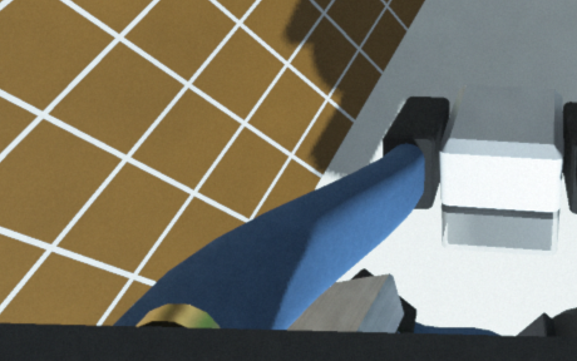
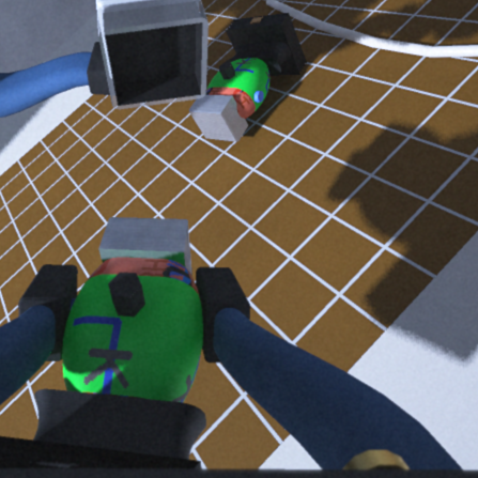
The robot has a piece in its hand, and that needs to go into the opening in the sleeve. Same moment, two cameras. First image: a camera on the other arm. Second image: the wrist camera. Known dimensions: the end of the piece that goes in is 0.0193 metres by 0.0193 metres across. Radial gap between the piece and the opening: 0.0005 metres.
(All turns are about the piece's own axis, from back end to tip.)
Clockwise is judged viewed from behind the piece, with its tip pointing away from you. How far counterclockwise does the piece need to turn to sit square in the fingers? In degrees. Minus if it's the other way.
-8
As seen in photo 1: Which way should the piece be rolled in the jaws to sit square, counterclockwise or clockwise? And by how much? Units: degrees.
counterclockwise, 8°
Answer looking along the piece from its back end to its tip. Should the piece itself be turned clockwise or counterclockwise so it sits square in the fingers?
clockwise
